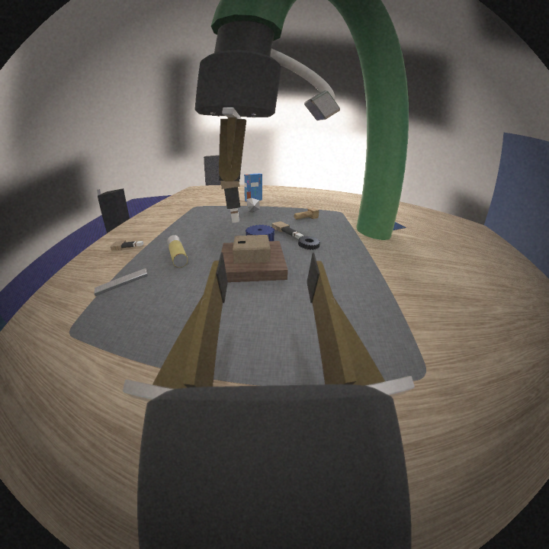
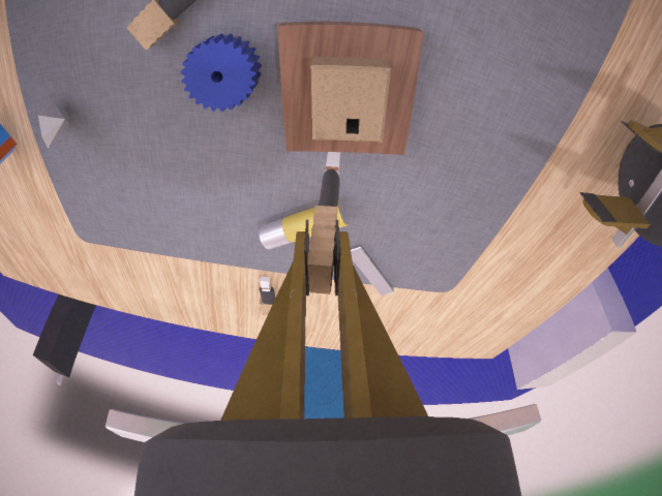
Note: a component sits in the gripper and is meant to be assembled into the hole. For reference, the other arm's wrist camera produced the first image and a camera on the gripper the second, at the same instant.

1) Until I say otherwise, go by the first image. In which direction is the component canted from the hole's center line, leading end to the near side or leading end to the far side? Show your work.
If it were straight, the component would be seen about 70° from end-on
It's seen about 73° from end-on
Its tail end leans 73 - 70 = 3° to the far side, so its leading end points to the near side
Final answer: near side
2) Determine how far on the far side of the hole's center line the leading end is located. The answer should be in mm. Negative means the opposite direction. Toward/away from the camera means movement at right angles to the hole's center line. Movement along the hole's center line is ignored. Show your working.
The first image: leading end at [235, 221], hole at [241, 242]
The second image: leading end at [333, 158], hole at [352, 126]
Let g be the gap along the axis, d the offset away from the first image's camera, and s the offset to the right in the first image
s ≈ -5.7 mm
In the first image it looks 25.2 mm out along the axis: 0.9 g + 0.43 d + 0.01 s = 25.2
In the second image it looks -10.2 mm across the axis (right is positive): -1.0 d + 0.05 s = -10.2
Solving: g = 23.3 mm, d = 9.9 mm
Final answer: 9.9
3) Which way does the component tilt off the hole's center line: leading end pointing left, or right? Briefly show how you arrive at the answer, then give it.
Leading end at [235, 221]
30 mm back along its center line: [232, 197]
If it were straight, that would be at [234, 197]
The difference has a component of 2.4 px left
At about 0.86 px/mm, that's 2.4 / 0.86 = 2.8 mm
Its tail end leans asin(2.8 / 30) = 5° that way, so its leading end points right
Final answer: right
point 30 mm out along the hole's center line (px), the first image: [240, 219]
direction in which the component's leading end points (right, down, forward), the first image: [0.08, 0.85, 0.53]
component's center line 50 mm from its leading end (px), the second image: [324, 239]
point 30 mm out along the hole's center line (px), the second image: [354, 155]
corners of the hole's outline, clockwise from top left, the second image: [346, 118], [359, 118], [358, 134], [345, 133]
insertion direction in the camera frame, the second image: [0.02, -0.76, 0.65]
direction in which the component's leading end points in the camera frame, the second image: [0.08, -0.82, 0.57]
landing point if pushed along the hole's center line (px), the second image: [334, 135]
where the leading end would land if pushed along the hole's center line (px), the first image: [236, 239]
